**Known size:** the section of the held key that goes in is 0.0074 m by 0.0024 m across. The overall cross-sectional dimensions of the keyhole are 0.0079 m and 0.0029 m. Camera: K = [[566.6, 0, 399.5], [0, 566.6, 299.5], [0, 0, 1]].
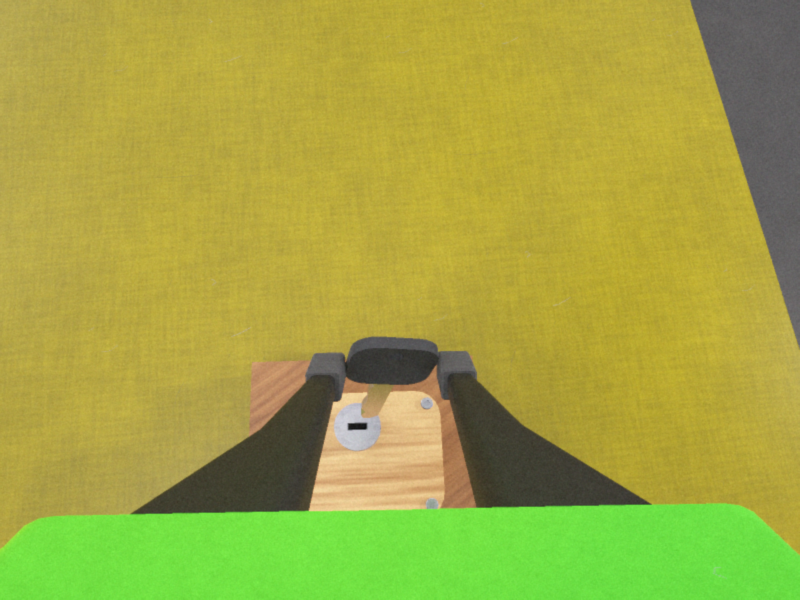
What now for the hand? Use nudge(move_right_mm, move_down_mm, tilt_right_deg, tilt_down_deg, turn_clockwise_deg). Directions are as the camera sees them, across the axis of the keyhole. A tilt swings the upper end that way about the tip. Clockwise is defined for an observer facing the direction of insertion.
nudge(-4.1, 1.7, -10, 14, -1)
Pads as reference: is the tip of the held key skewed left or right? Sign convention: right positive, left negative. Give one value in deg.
-12
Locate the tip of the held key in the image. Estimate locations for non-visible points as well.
(365, 414)
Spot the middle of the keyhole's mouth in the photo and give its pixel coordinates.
(357, 426)
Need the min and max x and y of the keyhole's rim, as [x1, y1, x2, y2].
[347, 422, 367, 430]
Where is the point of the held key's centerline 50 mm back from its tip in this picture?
(395, 353)
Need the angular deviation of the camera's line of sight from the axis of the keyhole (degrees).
5°
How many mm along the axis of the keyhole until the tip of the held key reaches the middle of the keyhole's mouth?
Unclear when looking along the axis: probably 27 to 52 mm. A side view would help.
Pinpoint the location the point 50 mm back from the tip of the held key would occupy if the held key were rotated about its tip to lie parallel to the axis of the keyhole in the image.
(361, 396)
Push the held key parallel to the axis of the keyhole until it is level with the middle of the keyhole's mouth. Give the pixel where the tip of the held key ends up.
(367, 422)
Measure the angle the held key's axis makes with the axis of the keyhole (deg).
18°
